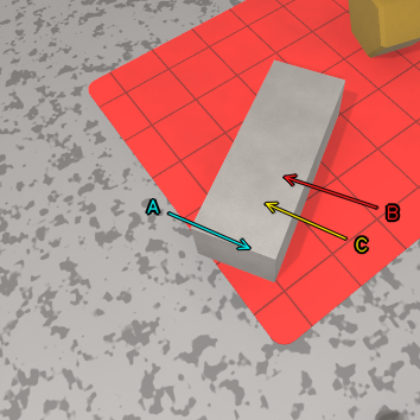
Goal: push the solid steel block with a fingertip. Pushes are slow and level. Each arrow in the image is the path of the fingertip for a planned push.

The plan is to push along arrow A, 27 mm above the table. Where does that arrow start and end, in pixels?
From [168, 213] to [248, 248]

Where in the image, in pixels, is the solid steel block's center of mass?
[274, 163]

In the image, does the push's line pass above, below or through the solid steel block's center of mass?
Below it

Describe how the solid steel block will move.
It slides, and turns counterclockwise by about 35° (seen from above).
